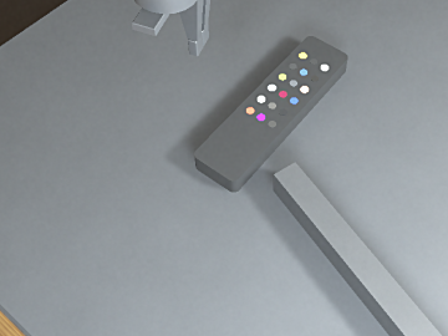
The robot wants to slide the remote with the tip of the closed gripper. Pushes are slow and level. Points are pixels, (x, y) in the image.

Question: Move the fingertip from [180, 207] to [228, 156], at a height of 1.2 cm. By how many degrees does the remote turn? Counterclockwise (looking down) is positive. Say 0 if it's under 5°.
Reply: 0
